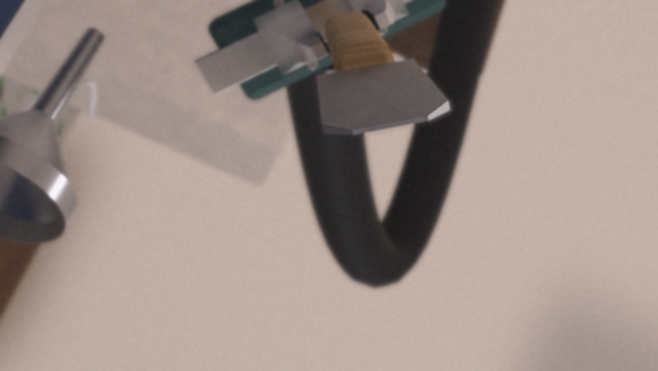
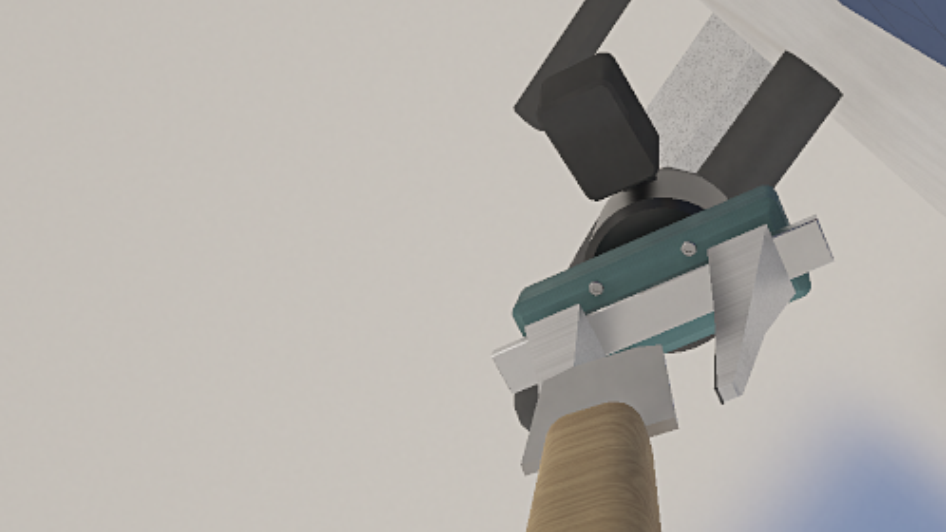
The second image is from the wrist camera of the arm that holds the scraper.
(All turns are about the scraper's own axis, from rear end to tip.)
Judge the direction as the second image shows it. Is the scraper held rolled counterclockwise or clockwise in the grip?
counterclockwise
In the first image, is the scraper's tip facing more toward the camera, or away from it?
toward
